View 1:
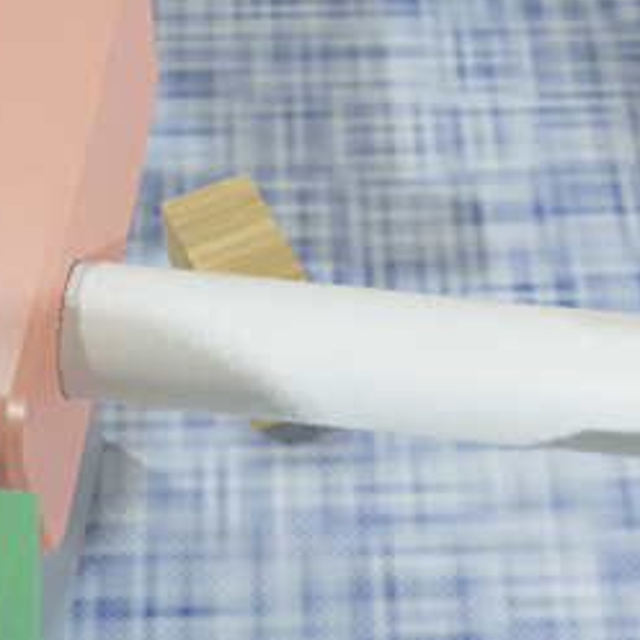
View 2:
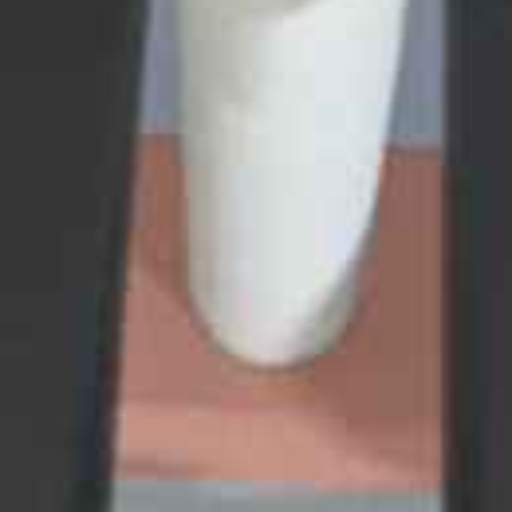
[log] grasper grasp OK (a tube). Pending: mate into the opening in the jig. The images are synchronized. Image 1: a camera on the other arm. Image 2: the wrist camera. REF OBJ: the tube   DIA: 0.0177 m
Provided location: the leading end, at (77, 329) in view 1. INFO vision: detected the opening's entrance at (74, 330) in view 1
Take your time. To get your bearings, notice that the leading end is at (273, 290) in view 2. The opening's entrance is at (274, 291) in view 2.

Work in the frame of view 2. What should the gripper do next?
It's lined up and straight, so guide it straight in.

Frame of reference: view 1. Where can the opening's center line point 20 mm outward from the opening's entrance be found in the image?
(231, 344)

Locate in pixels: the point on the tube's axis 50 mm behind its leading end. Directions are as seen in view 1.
(471, 369)

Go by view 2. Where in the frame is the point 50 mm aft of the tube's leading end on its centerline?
(286, 82)

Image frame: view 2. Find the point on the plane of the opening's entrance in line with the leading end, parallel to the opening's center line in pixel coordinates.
(273, 291)

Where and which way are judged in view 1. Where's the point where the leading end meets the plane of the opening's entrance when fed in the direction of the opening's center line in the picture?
(74, 329)

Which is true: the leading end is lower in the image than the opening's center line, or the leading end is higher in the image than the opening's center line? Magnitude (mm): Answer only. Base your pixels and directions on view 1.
higher, 0.1 mm
